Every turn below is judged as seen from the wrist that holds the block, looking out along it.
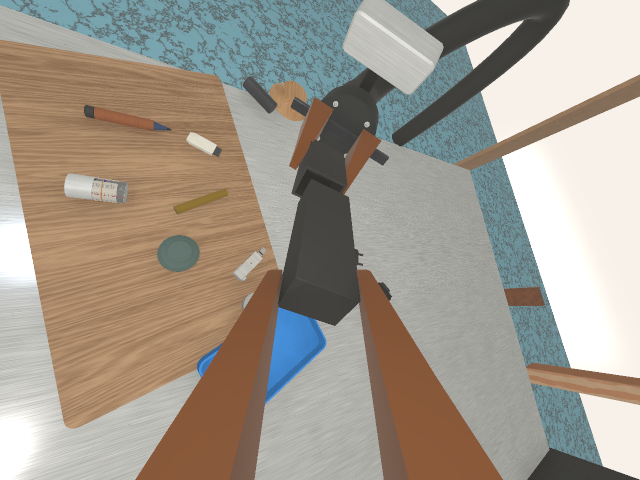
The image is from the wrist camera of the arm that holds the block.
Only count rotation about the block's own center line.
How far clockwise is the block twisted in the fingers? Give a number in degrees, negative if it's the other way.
27
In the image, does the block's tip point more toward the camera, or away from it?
away
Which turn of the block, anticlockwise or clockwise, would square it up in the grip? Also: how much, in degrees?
anticlockwise, 27°
